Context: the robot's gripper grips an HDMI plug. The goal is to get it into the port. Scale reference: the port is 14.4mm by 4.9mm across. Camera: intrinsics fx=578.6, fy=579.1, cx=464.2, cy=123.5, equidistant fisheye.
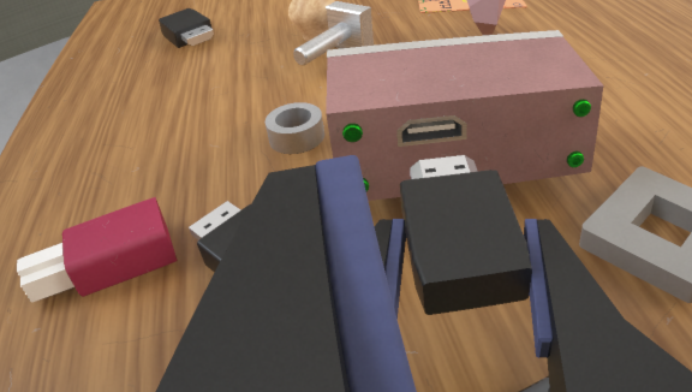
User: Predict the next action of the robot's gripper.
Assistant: It's lined up and straight, so guide it straight in.
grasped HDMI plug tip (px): (442, 165)
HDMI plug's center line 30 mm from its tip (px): (470, 264)
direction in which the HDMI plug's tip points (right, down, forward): [-0.20, -0.53, 0.83]
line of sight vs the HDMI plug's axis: 37 degrees
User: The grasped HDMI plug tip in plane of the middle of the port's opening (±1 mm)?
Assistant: no
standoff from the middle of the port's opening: 14.2 mm
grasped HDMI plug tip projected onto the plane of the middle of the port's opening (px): (432, 130)
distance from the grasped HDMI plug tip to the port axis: 0.1 mm
